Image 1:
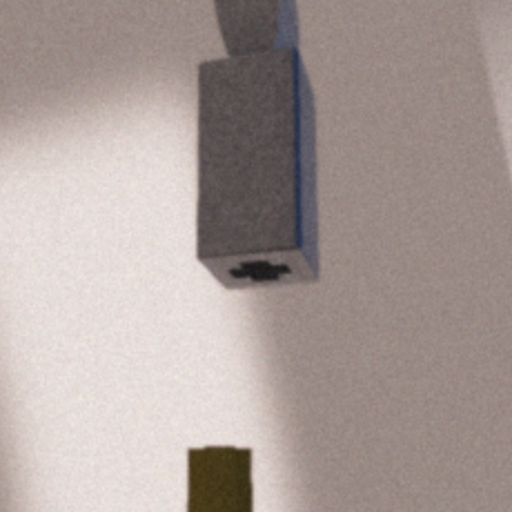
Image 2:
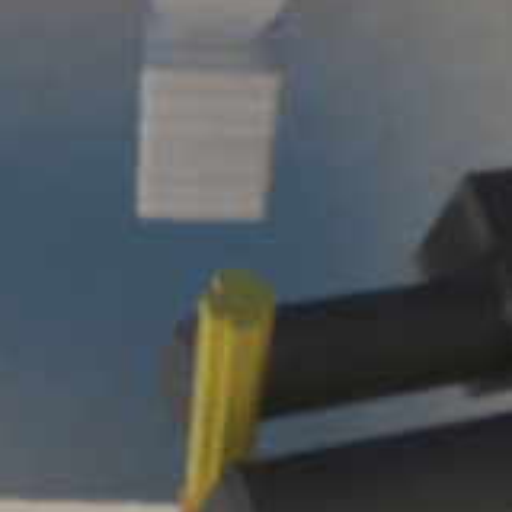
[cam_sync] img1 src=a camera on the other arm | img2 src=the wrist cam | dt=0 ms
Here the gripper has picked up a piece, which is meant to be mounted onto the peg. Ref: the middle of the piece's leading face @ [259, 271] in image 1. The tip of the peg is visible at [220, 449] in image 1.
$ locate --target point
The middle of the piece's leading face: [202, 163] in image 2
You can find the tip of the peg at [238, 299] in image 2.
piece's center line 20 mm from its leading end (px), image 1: [259, 118]
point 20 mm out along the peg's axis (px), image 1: [221, 273]
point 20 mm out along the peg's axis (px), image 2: [248, 202]
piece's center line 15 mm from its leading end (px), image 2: [209, 78]
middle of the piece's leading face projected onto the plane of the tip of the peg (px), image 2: [195, 269]
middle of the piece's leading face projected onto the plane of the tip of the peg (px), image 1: [261, 453]
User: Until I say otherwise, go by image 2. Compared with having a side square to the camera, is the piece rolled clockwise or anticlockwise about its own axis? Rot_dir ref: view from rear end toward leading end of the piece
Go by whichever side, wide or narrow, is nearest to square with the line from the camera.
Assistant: anticlockwise
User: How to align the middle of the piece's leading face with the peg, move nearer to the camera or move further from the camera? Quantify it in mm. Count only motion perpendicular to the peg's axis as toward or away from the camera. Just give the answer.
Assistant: 3 mm nearer
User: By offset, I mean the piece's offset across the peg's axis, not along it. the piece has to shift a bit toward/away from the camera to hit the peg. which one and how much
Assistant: toward, 3 mm
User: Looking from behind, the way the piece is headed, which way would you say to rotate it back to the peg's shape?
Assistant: Counterclockwise.
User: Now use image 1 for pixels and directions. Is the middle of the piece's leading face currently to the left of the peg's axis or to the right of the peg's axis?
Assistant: right
